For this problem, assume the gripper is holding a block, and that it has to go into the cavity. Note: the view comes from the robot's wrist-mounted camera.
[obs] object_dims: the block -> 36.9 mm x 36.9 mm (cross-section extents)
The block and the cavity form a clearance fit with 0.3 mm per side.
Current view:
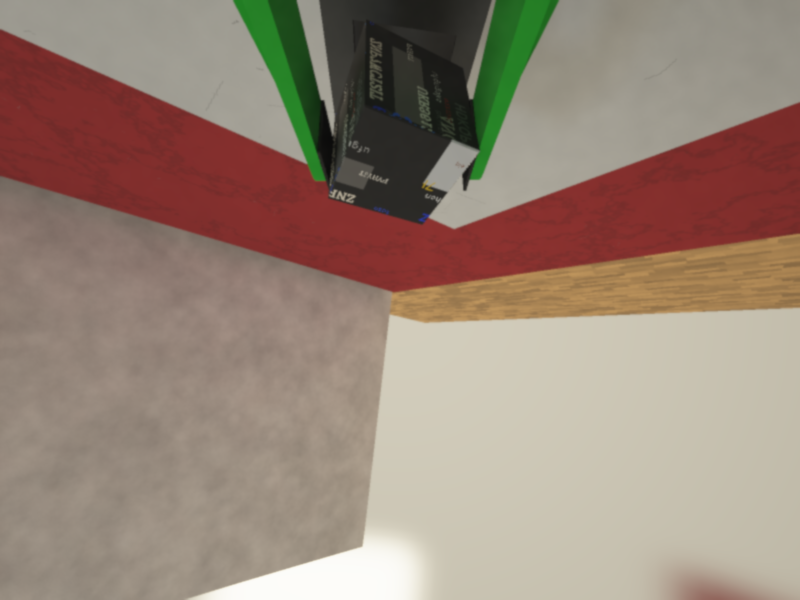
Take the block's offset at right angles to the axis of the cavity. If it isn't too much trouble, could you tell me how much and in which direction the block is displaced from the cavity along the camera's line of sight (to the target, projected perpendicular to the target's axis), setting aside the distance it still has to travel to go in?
5.2 mm toward the camera
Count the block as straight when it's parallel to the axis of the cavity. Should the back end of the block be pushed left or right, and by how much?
Left, 6°
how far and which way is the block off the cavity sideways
1.3 mm left
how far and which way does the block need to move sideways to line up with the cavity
1.3 mm right
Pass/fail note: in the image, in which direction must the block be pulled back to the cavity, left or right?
Right
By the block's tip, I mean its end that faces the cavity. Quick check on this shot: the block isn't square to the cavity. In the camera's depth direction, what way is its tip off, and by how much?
Away from the camera, 11°
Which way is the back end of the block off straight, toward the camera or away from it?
Toward the camera, by 11°.
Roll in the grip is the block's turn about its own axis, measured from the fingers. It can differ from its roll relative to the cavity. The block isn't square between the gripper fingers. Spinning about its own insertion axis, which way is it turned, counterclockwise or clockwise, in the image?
clockwise
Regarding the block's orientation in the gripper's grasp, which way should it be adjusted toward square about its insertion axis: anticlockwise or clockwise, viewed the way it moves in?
Anticlockwise
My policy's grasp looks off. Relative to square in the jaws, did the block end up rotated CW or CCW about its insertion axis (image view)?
CW
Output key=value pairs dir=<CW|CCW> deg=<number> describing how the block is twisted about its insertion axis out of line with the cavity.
dir=CW deg=20
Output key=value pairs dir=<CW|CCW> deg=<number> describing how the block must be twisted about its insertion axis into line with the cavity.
dir=CCW deg=20
